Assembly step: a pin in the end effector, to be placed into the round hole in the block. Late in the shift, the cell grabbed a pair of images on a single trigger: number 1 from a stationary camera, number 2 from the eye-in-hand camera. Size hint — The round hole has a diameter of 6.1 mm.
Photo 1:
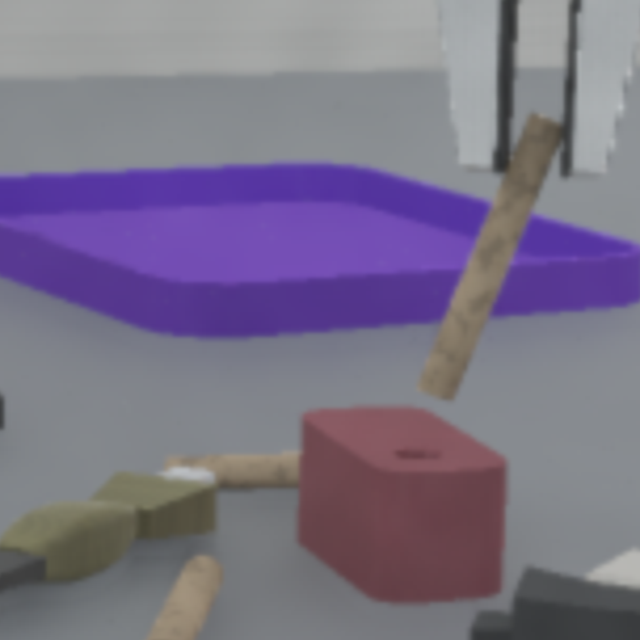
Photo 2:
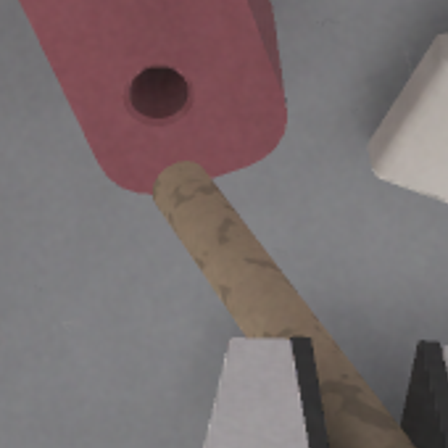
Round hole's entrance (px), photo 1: (418, 454)
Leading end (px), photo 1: (434, 394)
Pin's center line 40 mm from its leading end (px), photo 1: (537, 146)
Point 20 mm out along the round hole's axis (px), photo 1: (424, 324)
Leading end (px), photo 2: (180, 187)
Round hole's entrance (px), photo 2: (158, 95)
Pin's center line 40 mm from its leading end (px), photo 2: (360, 437)
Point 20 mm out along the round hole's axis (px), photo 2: (160, 210)
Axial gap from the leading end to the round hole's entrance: 10.2 mm
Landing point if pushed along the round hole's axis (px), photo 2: (178, 130)
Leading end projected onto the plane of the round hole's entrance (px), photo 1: (431, 460)
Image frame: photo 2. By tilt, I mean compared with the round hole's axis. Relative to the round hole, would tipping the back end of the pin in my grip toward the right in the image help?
No
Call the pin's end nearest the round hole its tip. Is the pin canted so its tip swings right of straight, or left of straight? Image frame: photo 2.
Left
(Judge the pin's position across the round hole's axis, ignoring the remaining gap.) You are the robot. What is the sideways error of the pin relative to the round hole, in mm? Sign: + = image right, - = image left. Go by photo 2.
+1.9 mm
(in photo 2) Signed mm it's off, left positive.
-1.9 mm
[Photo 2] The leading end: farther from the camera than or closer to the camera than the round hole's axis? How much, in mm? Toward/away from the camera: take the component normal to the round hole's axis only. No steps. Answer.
Farther, 4.3 mm
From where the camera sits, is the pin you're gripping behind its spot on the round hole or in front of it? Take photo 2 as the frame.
Behind
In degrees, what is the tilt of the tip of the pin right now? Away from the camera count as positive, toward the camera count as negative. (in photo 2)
+3.1°
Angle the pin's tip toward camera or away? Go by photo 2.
toward
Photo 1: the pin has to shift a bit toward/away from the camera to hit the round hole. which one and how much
away, 4.3 mm
